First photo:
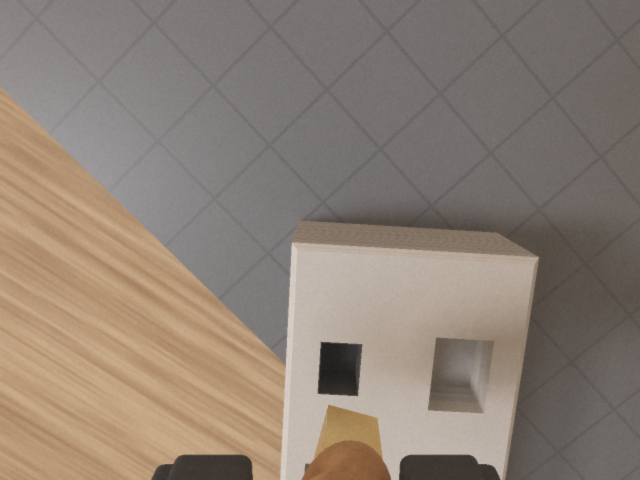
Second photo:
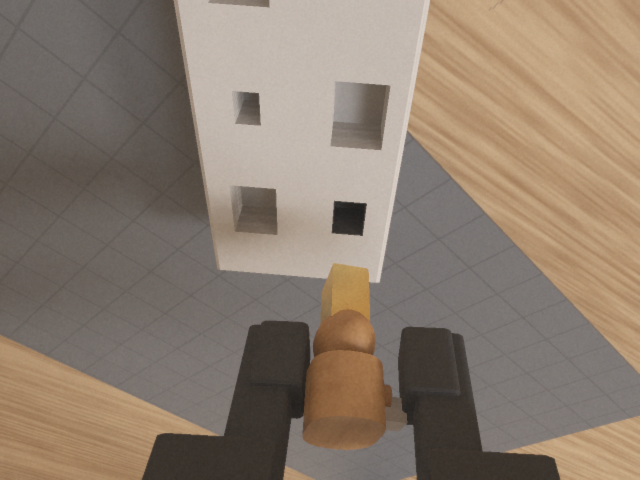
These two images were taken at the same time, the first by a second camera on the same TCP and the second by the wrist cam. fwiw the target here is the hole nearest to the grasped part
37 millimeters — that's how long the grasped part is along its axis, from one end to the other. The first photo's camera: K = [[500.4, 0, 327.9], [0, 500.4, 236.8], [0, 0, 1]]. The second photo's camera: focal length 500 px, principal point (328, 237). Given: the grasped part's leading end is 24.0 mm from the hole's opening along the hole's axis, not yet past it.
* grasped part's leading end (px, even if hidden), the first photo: (343, 441)
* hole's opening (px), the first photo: (339, 369)
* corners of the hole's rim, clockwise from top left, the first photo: (320, 341), (362, 344), (358, 396), (317, 394)
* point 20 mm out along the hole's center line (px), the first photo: (342, 420)
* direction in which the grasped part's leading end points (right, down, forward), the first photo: [0.04, -0.11, 0.99]
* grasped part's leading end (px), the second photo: (344, 279)
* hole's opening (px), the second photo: (348, 218)
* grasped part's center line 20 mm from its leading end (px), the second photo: (343, 353)
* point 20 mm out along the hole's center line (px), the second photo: (345, 271)
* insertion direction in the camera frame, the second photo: [0.07, -0.69, 0.72]
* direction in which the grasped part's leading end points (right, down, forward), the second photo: [0.03, -0.76, 0.65]
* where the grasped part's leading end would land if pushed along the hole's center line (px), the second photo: (348, 214)
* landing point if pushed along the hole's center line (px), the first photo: (340, 376)
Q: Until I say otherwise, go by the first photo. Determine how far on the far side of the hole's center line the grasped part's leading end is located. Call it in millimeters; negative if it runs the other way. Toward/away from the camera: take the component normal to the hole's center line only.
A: 2
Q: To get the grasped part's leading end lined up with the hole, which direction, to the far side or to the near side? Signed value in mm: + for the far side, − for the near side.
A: -2
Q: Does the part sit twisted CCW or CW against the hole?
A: It sits twisted 11° CW.
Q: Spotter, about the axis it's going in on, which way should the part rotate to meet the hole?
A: Counterclockwise
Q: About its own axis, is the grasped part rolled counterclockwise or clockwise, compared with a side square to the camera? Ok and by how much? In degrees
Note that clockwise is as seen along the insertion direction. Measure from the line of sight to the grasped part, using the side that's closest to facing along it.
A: 14° clockwise
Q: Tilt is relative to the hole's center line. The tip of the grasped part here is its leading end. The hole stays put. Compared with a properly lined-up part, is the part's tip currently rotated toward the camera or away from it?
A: The tip is rotated 5° away from the camera.
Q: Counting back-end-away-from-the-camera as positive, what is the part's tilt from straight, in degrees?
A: -5 degrees
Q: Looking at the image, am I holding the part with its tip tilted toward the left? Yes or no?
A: No
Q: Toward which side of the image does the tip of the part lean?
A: Right
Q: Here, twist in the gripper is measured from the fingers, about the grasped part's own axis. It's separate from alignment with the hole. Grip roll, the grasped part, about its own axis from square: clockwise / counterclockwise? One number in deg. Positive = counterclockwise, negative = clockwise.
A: -15
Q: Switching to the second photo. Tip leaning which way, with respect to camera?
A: Toward the camera.
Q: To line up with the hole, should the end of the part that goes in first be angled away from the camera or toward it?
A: away
